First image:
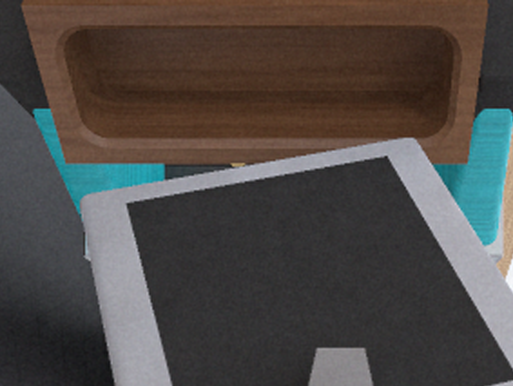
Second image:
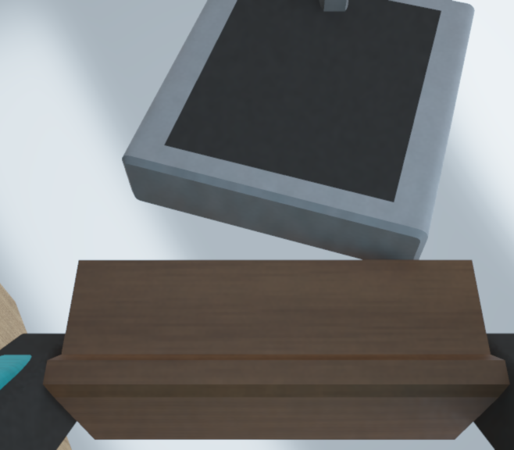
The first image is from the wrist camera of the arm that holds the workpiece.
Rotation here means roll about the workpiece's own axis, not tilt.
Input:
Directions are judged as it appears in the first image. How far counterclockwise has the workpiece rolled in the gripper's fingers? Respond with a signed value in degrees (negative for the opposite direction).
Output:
0.1
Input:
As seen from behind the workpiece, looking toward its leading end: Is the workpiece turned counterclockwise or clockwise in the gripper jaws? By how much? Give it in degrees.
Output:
counterclockwise, 0.1°
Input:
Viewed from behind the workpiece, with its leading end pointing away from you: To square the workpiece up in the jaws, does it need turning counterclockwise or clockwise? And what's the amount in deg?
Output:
clockwise, 0.1°
